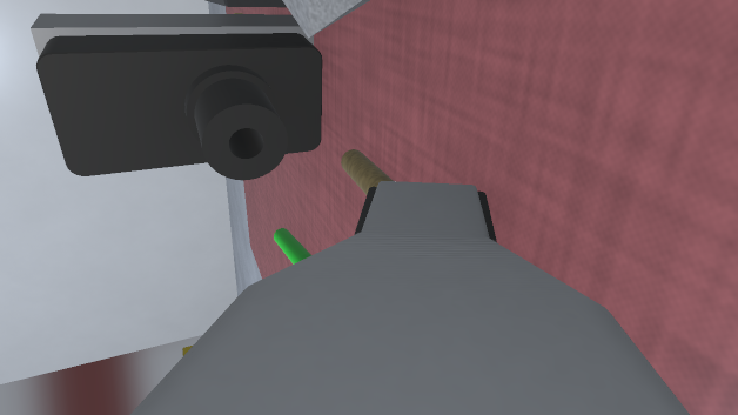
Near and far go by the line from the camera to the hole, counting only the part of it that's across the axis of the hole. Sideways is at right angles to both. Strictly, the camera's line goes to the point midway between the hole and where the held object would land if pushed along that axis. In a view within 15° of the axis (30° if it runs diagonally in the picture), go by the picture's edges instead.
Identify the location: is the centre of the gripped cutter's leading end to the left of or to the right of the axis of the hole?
Right
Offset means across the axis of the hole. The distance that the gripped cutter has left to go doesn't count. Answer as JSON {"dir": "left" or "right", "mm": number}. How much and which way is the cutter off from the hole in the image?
{"dir": "right", "mm": 20}
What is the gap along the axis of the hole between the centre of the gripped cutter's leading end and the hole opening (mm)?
8
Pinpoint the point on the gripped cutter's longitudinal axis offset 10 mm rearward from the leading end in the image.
x=363, y=172
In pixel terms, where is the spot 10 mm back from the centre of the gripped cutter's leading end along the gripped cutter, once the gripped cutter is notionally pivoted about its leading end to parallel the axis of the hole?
x=366, y=179
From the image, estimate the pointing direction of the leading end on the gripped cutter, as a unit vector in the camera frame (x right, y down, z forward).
[-0.34, -0.34, 0.88]
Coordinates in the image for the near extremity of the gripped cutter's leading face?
x=347, y=152
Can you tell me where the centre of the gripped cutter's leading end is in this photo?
x=352, y=160
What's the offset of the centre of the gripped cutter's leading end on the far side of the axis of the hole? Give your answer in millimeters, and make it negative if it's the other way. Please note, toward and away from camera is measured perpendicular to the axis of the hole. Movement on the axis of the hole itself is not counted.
14
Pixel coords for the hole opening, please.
x=246, y=143
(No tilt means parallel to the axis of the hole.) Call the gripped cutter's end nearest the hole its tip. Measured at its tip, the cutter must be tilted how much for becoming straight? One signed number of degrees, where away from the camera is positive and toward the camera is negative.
-13°
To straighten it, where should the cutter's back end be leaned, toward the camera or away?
It should be leaned away from the camera.
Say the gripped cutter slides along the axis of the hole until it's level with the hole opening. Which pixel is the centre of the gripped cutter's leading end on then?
x=341, y=146
